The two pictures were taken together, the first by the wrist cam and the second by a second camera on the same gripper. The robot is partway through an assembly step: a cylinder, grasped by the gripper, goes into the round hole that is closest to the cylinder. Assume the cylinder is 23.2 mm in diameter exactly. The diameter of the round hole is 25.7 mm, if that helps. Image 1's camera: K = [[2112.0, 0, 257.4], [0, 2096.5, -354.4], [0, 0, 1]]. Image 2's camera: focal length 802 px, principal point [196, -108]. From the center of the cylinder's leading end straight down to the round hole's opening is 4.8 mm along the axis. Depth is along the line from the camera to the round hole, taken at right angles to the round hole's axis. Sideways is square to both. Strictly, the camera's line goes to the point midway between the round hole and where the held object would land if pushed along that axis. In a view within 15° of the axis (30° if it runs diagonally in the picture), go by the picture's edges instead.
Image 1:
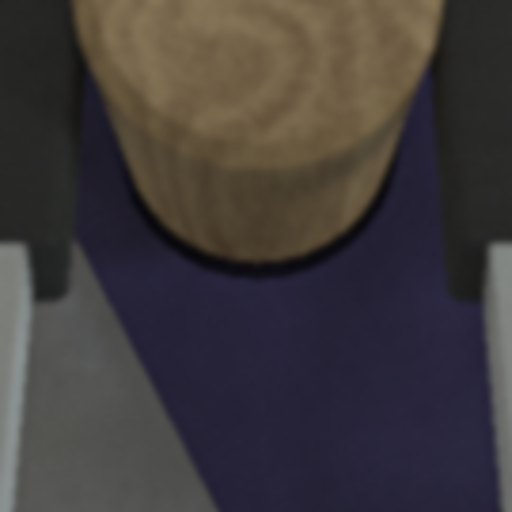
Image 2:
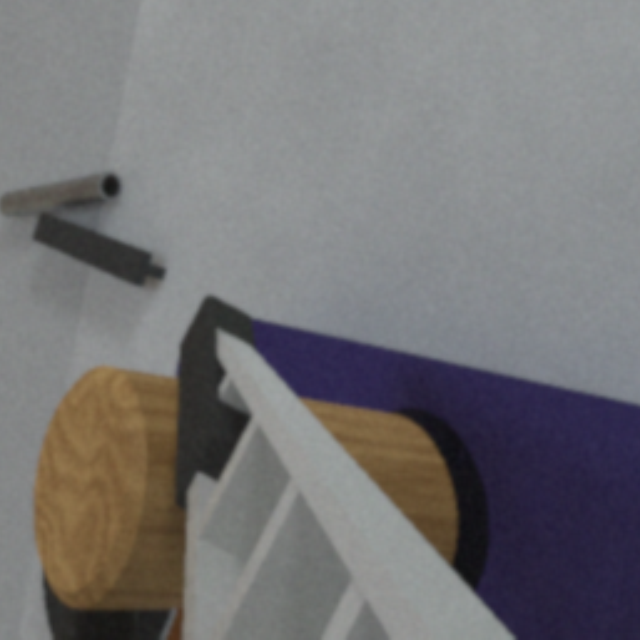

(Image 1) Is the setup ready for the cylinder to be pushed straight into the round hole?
Yes. It's lined up and straight, so guide it straight in.
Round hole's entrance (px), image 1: [257, 132]
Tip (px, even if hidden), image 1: [258, 126]
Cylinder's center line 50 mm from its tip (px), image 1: [257, 2]
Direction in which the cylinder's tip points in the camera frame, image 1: [0.00, 0.37, 0.93]
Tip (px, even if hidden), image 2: [397, 505]
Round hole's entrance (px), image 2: [417, 505]
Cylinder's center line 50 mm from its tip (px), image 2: [129, 481]
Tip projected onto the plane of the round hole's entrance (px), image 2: [418, 507]
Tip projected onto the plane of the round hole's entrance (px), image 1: [258, 134]
